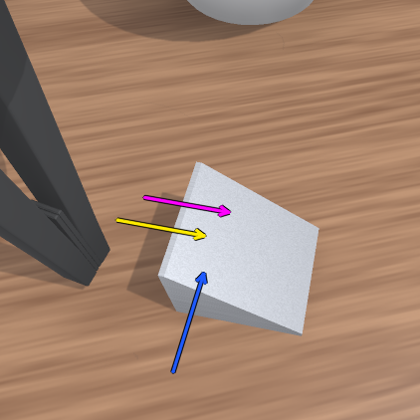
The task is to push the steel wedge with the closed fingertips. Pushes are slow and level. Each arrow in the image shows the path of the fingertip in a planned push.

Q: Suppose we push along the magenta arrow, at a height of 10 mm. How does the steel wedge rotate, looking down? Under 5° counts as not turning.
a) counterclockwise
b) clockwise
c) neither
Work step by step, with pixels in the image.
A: The push goes from [144, 197] to [228, 212].
In the image, it goes mostly right.
The center of mass is at [232, 253].
The push's line passes above the center of mass.
Pushing right, above the center of mass, turns it clockwise.
Answer: b
